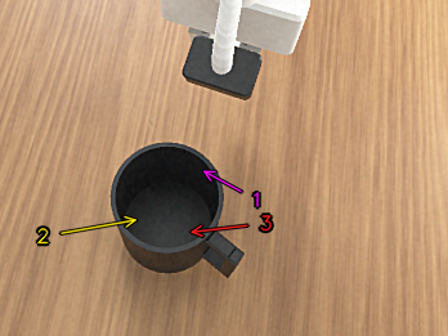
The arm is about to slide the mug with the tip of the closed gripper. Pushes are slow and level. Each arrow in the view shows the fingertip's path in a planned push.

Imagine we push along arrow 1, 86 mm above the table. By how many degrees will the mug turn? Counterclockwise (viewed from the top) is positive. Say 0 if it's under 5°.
26
